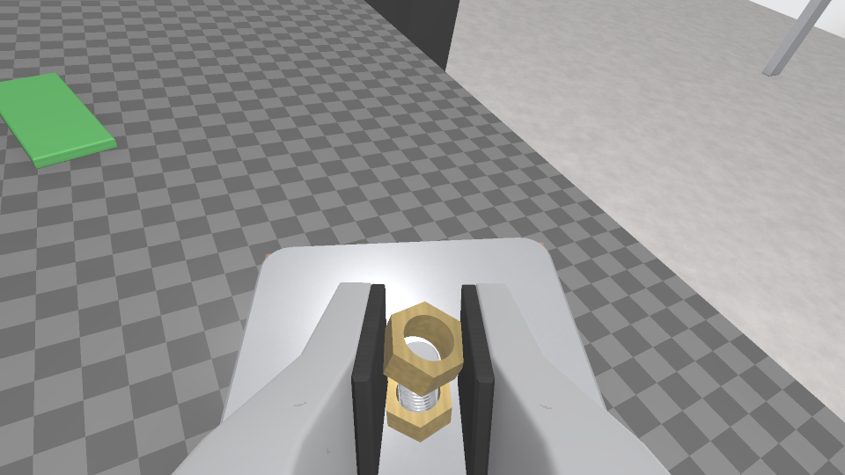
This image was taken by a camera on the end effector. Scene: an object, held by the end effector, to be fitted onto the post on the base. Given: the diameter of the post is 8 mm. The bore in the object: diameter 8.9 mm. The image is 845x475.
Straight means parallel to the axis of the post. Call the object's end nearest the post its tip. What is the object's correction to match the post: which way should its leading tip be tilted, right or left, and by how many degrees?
Right, 17 degrees
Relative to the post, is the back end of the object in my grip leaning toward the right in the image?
Yes
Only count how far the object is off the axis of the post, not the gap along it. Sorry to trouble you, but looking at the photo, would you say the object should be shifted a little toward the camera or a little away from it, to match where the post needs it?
away
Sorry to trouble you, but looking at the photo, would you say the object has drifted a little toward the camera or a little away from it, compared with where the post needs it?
toward
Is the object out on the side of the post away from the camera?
No
